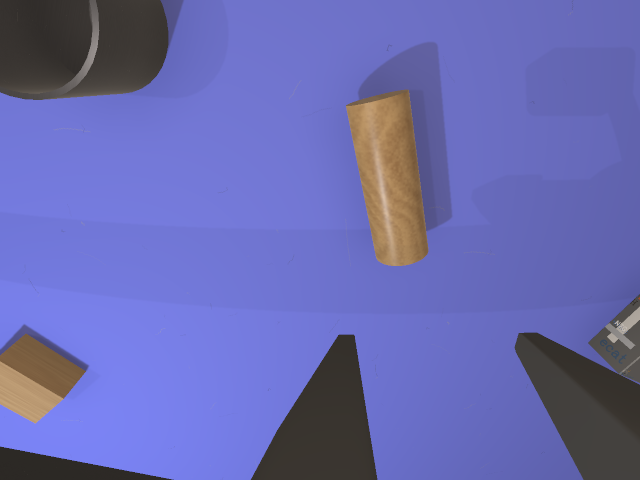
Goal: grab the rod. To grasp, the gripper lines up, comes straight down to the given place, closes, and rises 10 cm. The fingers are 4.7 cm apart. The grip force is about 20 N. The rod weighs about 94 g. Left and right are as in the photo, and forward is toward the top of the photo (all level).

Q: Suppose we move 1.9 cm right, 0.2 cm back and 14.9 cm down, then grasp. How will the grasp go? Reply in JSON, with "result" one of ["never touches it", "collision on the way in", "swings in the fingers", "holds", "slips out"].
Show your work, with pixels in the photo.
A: Open fingertips: (363, 193) and (432, 192)
Their height above the table: 3.7 cm
Way in: clear.
The fingers overlap it by 0.5 cm from their tips.
They meet a corner or a slope.
That's too steep for friction to hold.
Answer: {"result": "slips out"}

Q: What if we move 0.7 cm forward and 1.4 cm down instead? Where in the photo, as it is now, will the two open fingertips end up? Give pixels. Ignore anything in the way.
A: (351, 293) and (499, 291)
